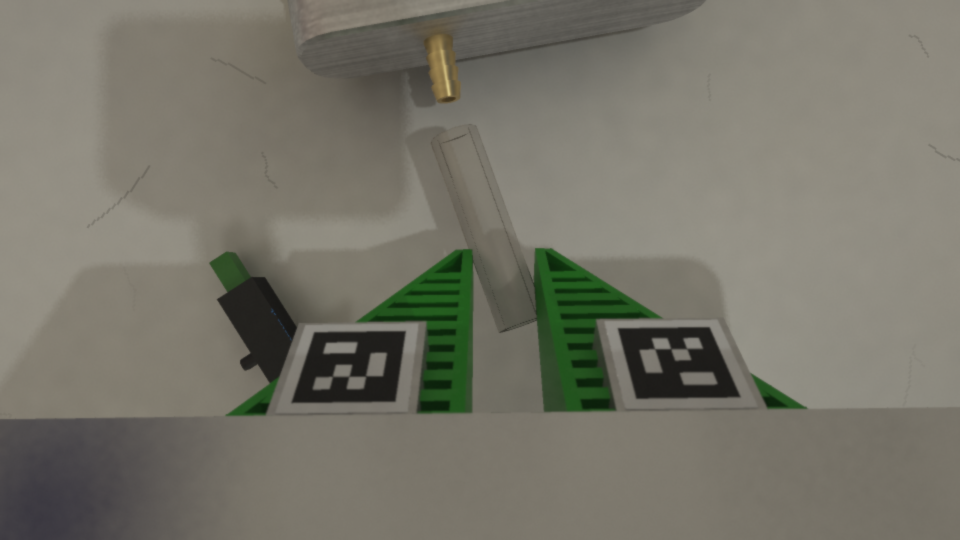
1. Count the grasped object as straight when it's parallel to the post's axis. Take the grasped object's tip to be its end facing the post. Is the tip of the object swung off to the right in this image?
No.

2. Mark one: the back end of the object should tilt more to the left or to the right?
left

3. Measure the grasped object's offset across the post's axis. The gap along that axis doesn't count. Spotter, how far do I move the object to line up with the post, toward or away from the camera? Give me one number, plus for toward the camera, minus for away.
-4 mm
